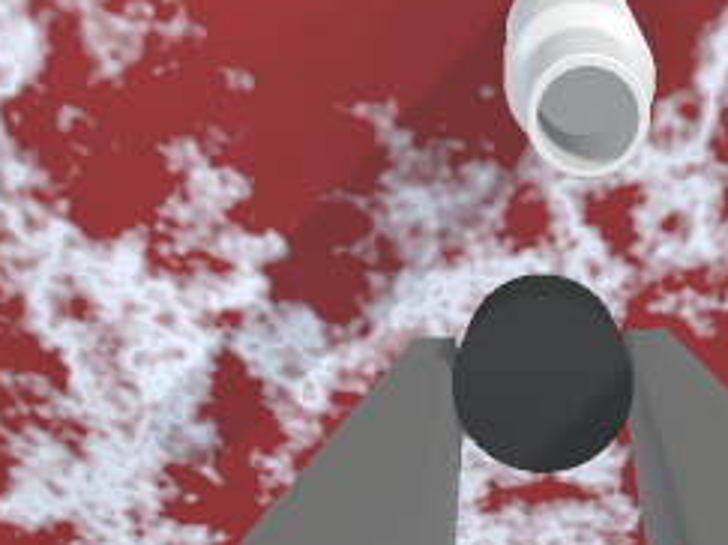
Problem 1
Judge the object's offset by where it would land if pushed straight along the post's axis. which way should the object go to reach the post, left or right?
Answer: right
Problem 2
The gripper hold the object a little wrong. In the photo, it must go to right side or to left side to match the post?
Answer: Right side
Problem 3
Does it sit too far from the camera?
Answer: Yes.
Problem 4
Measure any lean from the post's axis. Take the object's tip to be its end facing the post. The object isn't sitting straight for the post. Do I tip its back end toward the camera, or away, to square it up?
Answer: Away
